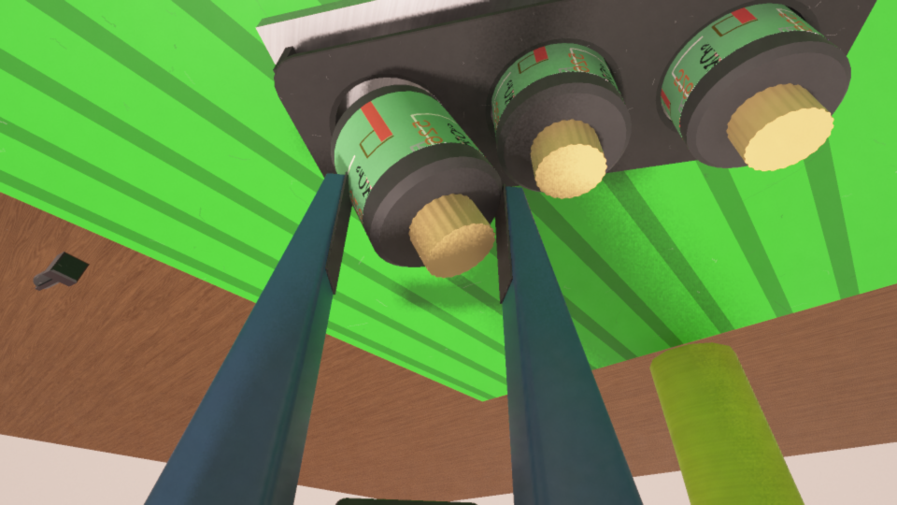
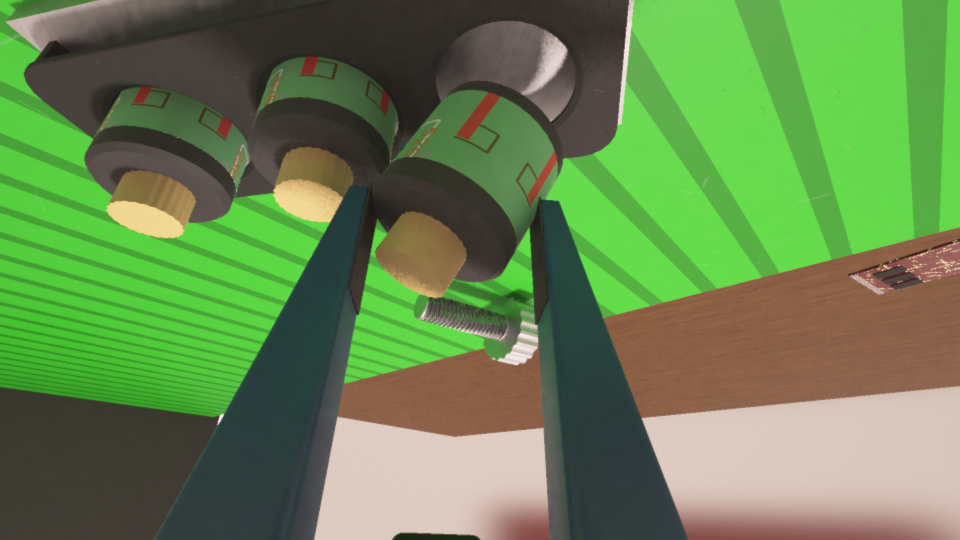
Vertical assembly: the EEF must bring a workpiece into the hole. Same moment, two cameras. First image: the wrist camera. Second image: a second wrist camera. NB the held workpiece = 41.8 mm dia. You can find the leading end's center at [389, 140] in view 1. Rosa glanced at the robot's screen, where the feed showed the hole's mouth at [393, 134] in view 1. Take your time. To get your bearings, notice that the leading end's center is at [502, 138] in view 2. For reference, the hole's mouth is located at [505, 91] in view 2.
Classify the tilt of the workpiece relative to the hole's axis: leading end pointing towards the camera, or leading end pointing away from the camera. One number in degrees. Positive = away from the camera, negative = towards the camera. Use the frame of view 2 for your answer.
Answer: 2.4
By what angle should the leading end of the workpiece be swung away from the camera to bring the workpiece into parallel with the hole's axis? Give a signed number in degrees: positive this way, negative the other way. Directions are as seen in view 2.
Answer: -2.4
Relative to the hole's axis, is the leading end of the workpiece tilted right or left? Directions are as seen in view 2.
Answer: right
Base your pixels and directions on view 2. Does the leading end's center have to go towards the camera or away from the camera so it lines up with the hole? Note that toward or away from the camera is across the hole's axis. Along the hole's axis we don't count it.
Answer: towards
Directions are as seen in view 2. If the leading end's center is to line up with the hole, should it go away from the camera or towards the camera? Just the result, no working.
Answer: towards
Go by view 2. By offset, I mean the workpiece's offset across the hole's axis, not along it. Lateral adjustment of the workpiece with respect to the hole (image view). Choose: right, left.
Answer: Right
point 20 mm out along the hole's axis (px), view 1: [388, 169]
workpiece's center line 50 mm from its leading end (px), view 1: [455, 241]
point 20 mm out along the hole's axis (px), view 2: [505, 138]
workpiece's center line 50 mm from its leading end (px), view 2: [417, 261]
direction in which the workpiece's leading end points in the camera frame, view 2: [0.47, -0.77, 0.43]
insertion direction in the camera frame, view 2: [0.02, -0.88, 0.47]
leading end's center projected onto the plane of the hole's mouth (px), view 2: [502, 108]
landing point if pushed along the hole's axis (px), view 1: [393, 118]
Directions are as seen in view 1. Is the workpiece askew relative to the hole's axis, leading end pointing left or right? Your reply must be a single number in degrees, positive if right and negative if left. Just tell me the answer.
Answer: -25.9
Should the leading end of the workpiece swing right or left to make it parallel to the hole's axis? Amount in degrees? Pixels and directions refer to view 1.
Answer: right, 25.9°
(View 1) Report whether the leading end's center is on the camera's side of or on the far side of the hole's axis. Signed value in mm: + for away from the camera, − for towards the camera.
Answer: -6.8
